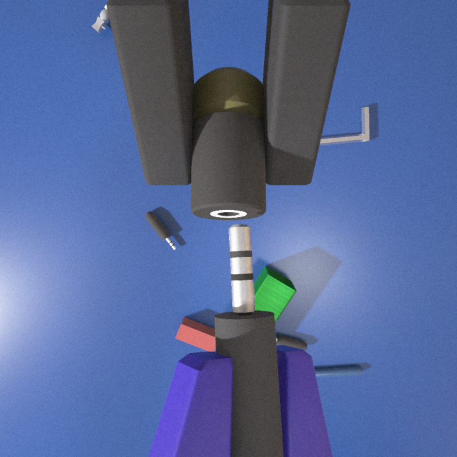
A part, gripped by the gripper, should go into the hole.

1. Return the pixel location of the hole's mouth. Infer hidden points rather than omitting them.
(228, 213)

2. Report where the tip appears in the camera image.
(239, 225)

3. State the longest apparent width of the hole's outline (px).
23 px

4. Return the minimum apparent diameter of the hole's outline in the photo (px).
5 px

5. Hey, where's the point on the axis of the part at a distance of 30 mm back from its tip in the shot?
(250, 424)

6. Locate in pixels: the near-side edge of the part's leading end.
(239, 224)

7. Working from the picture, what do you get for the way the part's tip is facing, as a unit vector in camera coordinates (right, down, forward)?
[-0.05, -0.99, 0.12]

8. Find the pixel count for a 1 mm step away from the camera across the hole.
1.2

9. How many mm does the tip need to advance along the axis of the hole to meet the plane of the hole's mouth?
2.3 mm

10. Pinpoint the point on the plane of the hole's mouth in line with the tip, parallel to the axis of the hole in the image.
(239, 211)

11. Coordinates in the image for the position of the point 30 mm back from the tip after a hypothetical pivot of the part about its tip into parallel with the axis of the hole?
(240, 427)

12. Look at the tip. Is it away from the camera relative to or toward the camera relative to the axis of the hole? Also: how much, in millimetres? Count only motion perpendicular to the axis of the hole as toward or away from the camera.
toward, 2.3 mm

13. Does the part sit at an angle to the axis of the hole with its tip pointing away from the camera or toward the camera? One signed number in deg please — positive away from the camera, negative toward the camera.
-2

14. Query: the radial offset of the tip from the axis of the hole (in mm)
2.9 mm
